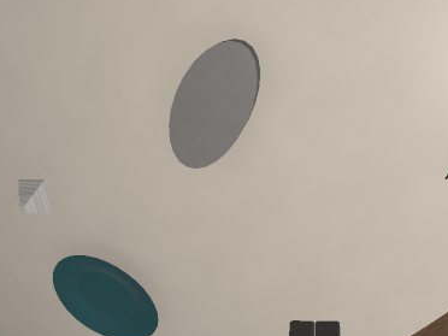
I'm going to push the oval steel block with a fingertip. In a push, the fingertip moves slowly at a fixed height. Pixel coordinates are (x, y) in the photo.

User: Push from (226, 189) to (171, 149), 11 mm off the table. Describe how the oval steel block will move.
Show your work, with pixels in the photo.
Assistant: In the photo, it goes mostly left.
The center of mass is at (212, 105).
The push's line passes below the center of mass.
Pushing left, below the center of mass, turns it clockwise.
Answer: It slides, and turns clockwise by about 30° (seen from above).
